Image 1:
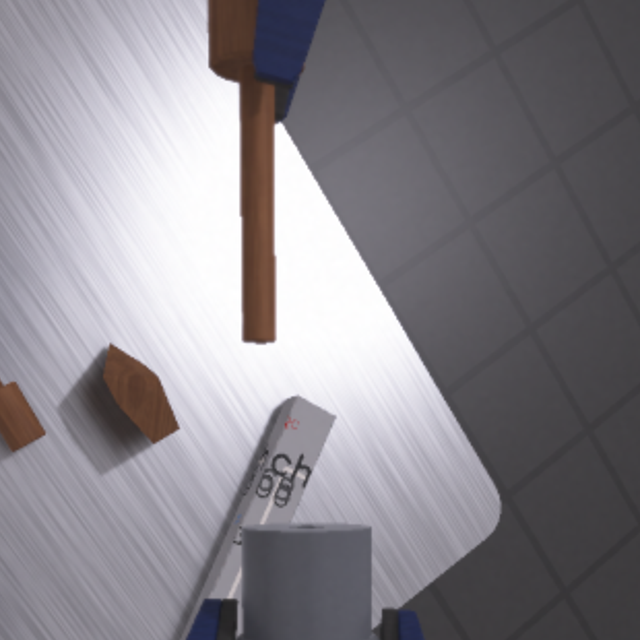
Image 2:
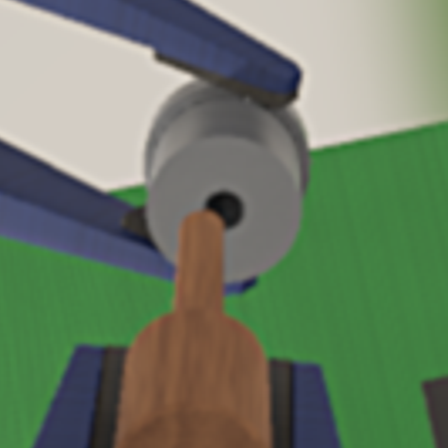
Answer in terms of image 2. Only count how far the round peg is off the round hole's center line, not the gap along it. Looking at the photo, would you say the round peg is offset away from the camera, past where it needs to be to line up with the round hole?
No
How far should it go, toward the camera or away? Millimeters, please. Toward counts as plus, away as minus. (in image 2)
-7 mm
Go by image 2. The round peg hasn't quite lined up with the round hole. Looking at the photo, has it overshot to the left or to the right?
It has overshot to the left.
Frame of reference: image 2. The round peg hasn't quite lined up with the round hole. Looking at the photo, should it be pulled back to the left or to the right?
It should be pulled back to the right.
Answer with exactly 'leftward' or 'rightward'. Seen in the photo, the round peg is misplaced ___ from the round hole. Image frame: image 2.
leftward
